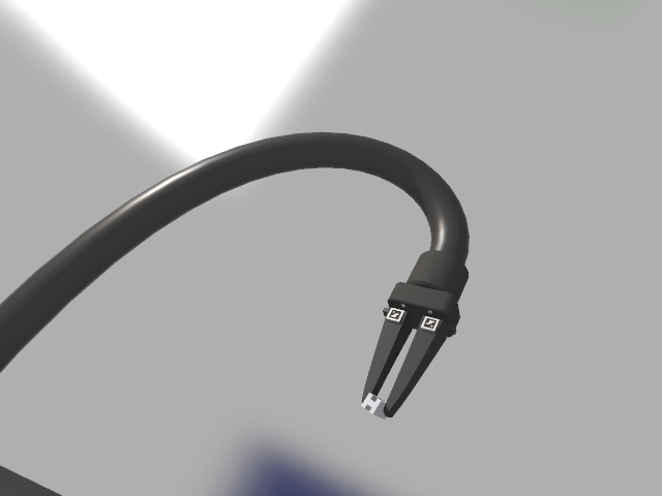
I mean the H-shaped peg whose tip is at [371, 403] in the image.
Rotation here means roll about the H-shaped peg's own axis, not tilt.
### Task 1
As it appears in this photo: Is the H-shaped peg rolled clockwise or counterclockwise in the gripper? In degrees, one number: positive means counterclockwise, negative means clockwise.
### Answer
-15
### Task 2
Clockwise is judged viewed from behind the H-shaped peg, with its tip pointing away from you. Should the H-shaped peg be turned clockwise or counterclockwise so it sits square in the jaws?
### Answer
Clockwise
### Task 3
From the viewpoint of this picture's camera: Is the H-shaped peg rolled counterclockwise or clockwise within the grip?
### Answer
Clockwise
